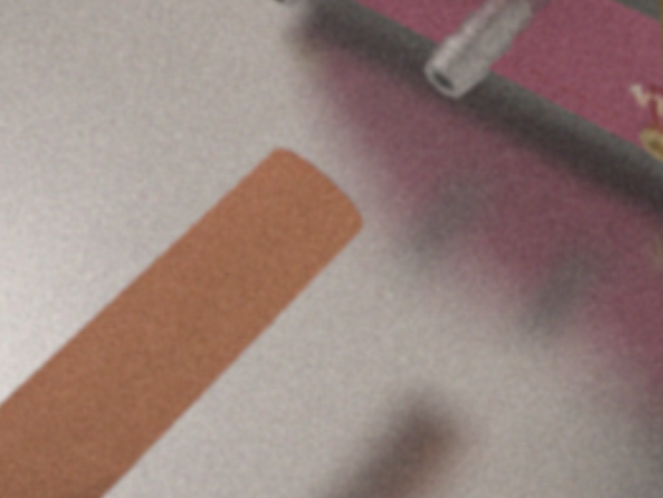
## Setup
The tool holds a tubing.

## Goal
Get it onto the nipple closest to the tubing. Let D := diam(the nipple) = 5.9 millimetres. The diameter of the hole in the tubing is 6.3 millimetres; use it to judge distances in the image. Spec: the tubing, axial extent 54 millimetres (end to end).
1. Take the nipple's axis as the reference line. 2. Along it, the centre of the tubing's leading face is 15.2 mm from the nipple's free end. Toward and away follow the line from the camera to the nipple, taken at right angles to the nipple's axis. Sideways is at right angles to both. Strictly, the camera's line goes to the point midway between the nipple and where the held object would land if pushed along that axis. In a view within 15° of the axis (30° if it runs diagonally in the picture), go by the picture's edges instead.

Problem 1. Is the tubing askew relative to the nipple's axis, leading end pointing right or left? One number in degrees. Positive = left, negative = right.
-3
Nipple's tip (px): [442, 81]
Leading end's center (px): [320, 187]
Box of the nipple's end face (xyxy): [424, 65, 460, 97]
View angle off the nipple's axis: 69°
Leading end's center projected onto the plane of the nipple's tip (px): [423, 78]
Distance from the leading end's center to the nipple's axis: 3.4 mm
